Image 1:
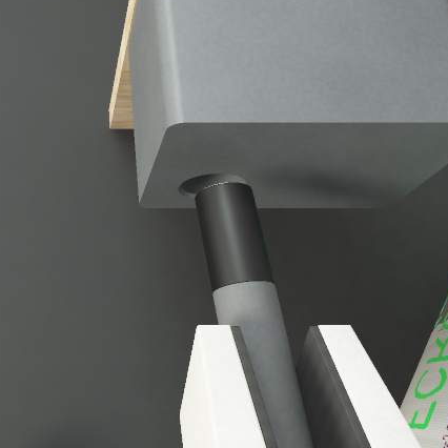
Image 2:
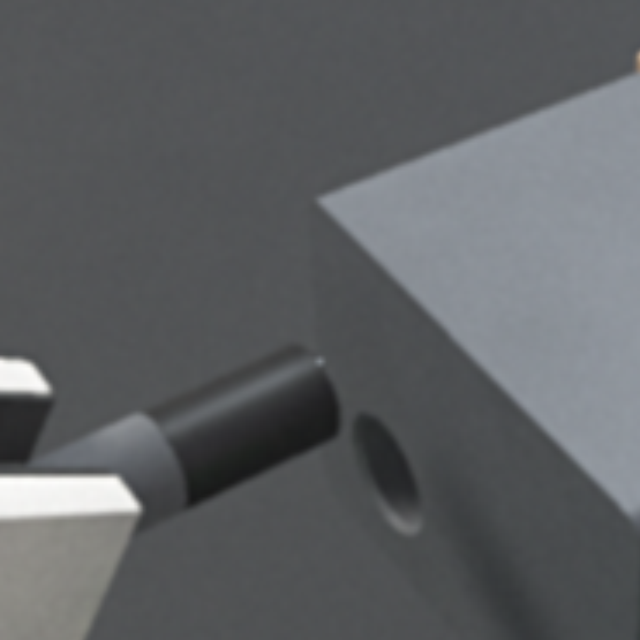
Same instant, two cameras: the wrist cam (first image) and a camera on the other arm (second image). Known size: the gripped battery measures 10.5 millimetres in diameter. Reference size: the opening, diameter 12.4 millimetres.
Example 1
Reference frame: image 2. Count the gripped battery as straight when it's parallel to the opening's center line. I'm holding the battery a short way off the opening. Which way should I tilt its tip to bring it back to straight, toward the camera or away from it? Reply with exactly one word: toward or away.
toward
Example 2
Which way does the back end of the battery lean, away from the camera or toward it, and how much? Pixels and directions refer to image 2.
Toward the camera, 4 degrees.
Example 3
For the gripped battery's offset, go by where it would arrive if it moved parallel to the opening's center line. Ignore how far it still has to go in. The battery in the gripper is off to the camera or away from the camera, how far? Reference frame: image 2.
To the camera, 9 mm.
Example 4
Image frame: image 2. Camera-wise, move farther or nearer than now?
Farther
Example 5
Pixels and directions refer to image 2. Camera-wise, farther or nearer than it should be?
Nearer
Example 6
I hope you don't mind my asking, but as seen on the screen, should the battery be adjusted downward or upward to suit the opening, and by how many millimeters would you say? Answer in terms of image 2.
Downward, 11 mm
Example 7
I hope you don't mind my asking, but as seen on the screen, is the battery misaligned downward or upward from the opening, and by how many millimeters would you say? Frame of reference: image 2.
Upward, 11 mm
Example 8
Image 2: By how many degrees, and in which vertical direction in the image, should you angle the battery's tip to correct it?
2° down
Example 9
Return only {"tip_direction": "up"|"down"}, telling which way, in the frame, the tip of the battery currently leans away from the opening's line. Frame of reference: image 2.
{"tip_direction": "up"}
